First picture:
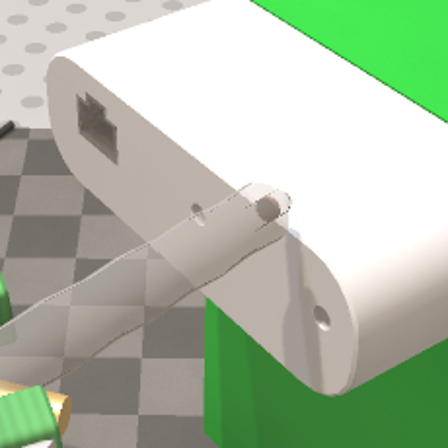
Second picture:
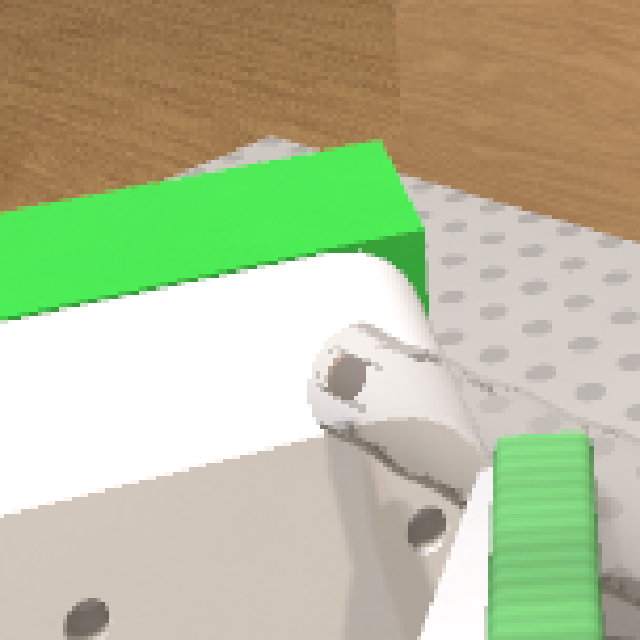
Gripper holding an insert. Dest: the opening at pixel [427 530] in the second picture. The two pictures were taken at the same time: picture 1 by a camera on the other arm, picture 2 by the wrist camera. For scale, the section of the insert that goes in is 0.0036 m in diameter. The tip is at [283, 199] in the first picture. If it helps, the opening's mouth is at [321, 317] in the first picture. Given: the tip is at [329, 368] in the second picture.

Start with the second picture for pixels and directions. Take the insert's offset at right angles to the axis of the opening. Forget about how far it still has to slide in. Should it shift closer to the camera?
No
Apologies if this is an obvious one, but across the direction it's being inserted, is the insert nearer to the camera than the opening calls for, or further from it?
nearer
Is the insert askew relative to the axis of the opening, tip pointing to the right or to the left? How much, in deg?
Left, 19°
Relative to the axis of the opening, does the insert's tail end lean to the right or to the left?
Right
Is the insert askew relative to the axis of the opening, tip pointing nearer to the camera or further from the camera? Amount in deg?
Further, 5°
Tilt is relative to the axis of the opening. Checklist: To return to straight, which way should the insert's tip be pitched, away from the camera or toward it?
The tip should be pitched 5° toward the camera.
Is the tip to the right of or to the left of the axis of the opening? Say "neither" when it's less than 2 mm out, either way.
Left
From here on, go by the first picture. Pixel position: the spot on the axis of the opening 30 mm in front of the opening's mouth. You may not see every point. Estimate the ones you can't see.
[157, 399]
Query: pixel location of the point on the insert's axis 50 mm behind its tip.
[51, 339]
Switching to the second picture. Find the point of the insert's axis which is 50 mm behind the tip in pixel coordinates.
[615, 510]
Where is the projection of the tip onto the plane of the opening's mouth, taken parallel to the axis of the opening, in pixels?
[327, 360]
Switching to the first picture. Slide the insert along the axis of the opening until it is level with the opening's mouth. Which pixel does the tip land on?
[291, 196]
